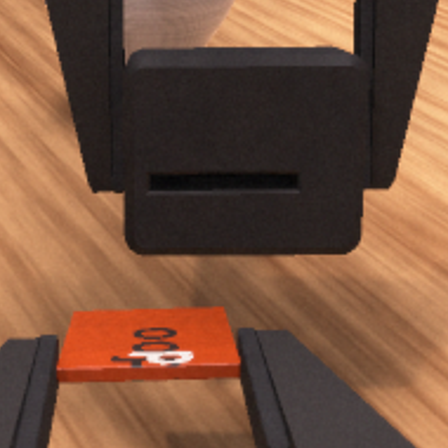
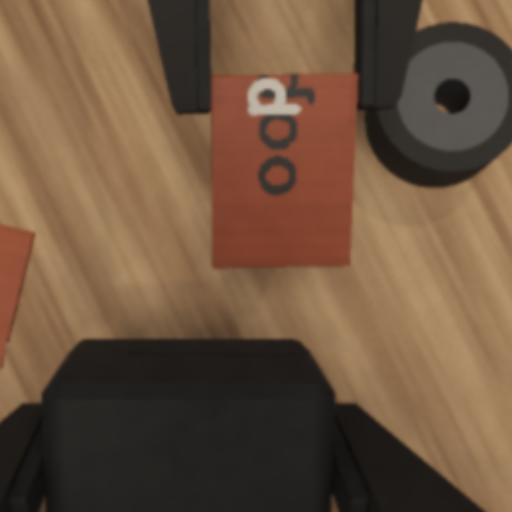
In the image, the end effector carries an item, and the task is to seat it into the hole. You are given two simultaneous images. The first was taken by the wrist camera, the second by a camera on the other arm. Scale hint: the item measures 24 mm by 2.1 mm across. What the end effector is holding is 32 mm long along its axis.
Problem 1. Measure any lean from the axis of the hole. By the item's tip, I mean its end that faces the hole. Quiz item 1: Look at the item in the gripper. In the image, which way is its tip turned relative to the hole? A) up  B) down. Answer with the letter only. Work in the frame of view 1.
B
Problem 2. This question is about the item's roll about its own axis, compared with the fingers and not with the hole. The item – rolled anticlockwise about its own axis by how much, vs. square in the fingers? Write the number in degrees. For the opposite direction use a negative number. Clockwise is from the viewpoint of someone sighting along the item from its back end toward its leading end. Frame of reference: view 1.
-0.1
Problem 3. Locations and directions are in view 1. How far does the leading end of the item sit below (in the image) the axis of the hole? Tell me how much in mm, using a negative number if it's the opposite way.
20
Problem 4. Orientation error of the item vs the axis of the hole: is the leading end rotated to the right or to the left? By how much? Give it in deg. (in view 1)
0.7° left
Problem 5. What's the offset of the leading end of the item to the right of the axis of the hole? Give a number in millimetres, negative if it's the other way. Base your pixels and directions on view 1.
-12
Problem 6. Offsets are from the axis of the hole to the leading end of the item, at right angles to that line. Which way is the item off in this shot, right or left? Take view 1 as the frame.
It's off to the left.
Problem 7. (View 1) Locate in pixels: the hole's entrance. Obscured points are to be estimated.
(223, 182)
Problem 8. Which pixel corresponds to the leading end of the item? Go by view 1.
(148, 315)
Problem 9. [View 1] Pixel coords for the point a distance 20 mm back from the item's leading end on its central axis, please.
(148, 348)
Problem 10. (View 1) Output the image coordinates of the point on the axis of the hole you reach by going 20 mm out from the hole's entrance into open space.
(231, 208)
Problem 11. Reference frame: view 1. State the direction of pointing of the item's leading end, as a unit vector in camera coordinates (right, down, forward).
[0.02, -0.18, 0.98]
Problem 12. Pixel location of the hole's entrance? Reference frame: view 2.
(211, 352)
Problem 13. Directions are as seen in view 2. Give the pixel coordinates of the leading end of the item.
(280, 266)
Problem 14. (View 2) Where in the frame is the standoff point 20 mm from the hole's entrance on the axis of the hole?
(211, 223)
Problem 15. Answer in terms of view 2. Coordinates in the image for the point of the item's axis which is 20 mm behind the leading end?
(282, 149)
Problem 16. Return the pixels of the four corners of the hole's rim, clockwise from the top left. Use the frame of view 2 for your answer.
(132, 350), (289, 351), (291, 355), (131, 354)
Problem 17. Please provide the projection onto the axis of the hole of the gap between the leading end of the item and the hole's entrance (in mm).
11
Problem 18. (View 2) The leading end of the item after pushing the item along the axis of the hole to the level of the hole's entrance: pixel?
(279, 329)
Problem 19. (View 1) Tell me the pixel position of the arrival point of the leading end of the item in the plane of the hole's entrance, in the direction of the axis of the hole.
(149, 294)
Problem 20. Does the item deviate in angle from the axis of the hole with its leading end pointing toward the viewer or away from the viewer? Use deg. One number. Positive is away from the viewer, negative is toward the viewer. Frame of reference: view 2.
4.7
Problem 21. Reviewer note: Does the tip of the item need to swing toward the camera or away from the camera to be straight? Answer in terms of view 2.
The tip needs to swing 4.7° toward the camera.
